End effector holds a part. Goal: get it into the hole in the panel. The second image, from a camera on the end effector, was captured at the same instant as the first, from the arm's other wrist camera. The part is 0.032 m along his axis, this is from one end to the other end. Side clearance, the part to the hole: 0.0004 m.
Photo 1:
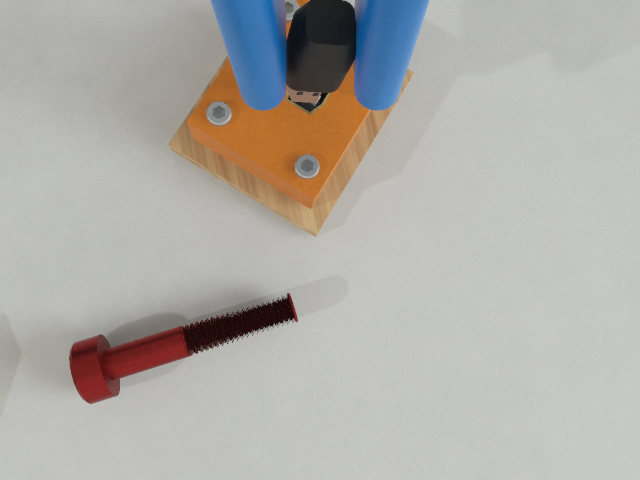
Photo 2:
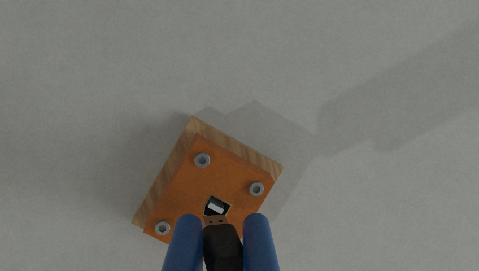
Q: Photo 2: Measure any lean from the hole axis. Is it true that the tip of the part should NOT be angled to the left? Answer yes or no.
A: yes
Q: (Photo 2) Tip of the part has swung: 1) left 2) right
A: 1
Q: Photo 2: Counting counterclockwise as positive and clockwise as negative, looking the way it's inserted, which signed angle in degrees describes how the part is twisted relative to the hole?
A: 31°
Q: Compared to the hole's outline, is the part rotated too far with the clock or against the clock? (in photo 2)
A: against
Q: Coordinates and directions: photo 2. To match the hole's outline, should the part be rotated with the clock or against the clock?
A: with
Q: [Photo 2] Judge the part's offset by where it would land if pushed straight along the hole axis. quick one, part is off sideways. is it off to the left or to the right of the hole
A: to the left
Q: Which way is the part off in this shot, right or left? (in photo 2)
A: It's off to the left.
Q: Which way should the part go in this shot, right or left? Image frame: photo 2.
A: It should go right.
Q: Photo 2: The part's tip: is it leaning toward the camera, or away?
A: toward
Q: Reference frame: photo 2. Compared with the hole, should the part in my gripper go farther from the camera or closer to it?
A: It should go closer to the camera.
